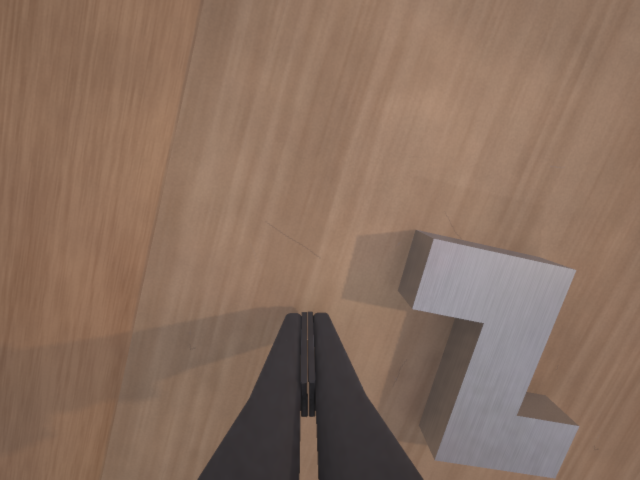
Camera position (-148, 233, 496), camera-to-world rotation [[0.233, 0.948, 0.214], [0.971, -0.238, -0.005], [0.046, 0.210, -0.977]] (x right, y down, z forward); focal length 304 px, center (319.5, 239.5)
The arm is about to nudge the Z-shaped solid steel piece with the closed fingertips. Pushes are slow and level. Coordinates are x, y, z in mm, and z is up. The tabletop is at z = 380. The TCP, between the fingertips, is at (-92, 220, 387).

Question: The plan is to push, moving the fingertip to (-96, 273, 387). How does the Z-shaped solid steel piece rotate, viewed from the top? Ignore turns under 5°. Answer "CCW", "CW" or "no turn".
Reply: CW
